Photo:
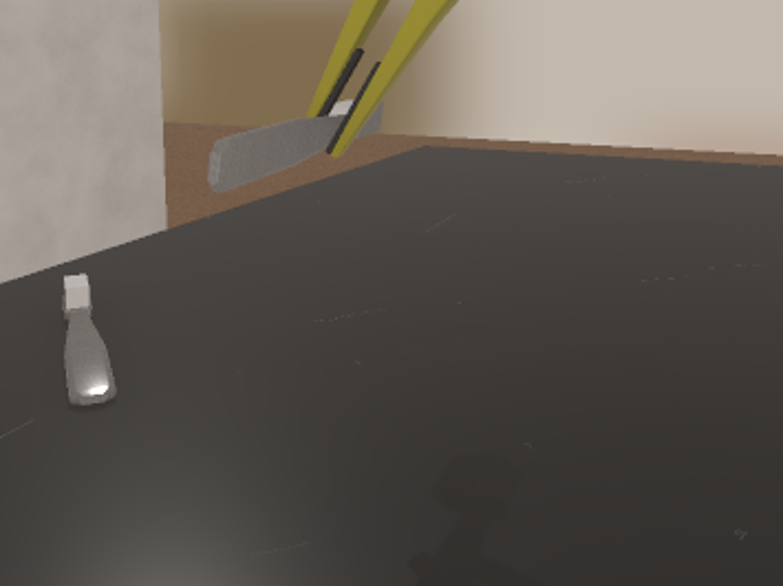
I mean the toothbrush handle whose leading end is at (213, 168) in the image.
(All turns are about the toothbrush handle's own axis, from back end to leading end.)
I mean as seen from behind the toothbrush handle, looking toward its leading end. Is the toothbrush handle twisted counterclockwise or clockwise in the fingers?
Clockwise
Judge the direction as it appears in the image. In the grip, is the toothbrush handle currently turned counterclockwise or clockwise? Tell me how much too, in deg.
Counterclockwise, 24°
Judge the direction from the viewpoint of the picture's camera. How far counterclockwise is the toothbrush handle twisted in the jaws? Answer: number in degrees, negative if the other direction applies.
24
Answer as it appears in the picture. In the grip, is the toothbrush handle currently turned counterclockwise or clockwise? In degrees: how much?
Counterclockwise, 24°
